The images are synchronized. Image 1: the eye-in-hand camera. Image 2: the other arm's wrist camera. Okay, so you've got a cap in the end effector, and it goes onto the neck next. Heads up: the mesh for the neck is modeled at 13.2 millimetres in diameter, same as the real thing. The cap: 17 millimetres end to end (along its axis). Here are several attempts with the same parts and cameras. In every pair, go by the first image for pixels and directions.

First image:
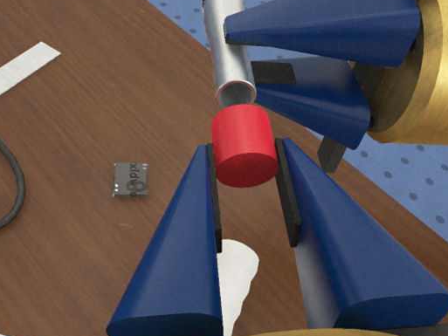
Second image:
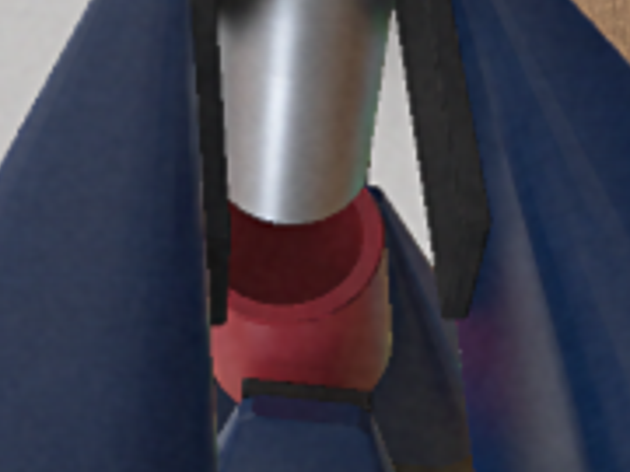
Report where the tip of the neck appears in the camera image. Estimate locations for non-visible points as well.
(236,96)

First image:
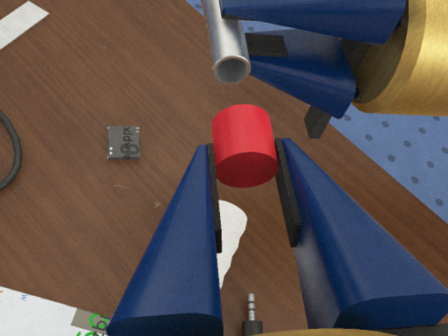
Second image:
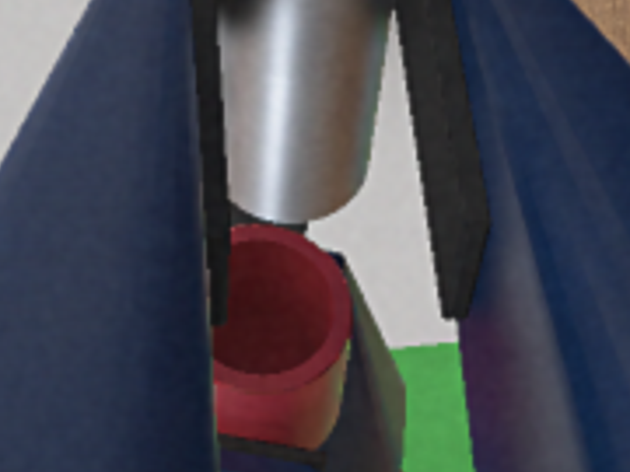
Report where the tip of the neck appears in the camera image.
(231,70)

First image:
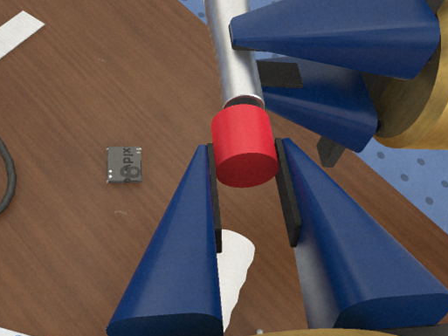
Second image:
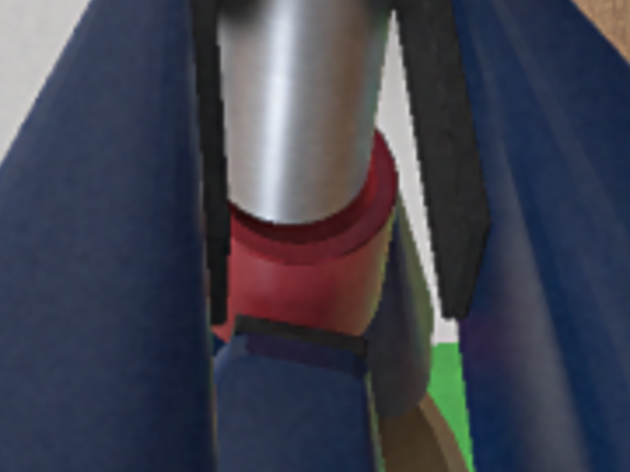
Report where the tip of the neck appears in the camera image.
(243,109)

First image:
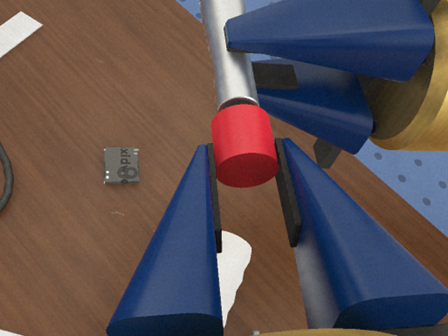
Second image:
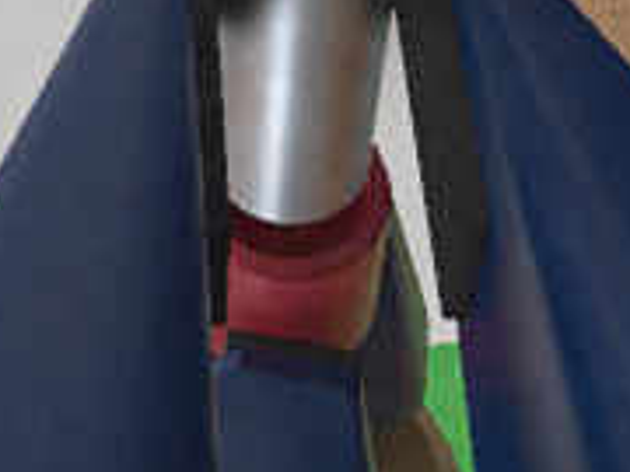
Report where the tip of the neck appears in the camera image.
(238,111)
